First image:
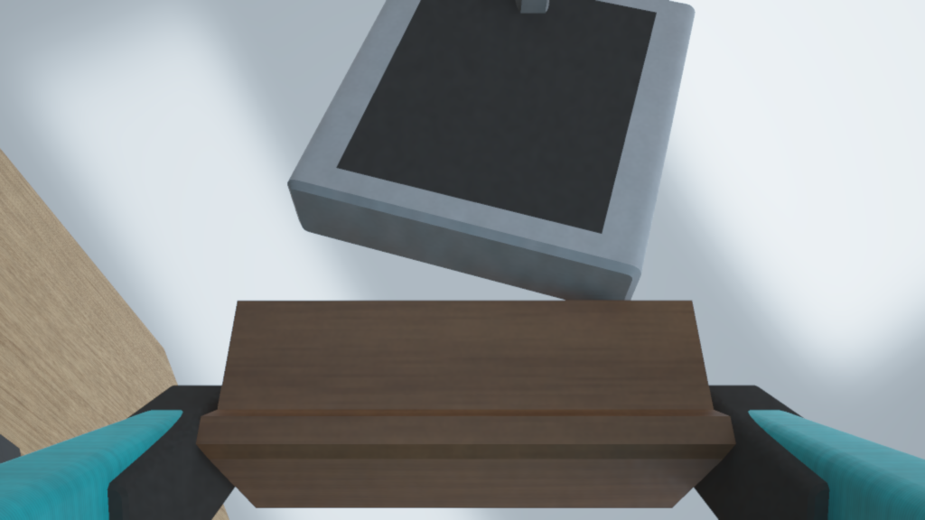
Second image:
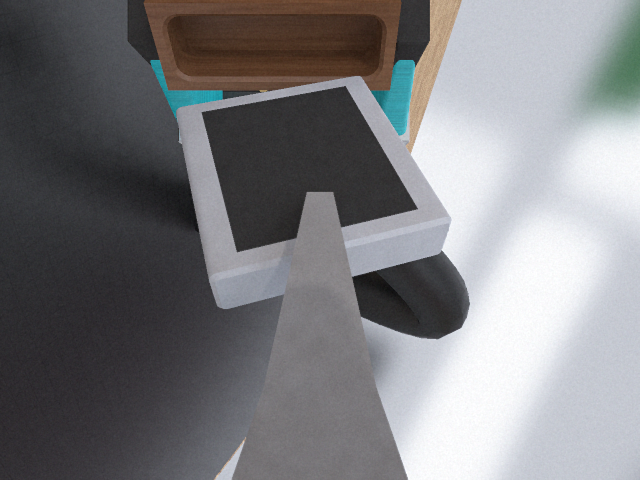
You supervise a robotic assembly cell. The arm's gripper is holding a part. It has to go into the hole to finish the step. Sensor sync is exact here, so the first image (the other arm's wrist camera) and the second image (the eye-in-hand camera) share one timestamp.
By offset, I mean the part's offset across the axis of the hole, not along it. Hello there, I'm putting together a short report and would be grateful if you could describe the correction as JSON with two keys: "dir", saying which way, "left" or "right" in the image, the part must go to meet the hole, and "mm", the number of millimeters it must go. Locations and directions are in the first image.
{"dir": "right", "mm": 1.3}

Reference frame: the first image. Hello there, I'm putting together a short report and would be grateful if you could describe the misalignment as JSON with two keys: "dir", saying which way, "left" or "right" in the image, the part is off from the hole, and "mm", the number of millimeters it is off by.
{"dir": "left", "mm": 1.3}

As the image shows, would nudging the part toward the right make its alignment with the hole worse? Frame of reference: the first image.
No

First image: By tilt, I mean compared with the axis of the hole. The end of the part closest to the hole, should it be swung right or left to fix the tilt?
It should be swung right.

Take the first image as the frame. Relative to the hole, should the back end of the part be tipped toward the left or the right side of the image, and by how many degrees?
Toward the left side, 17 degrees

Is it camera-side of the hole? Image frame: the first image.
Yes.

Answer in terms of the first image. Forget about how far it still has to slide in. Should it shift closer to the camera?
No
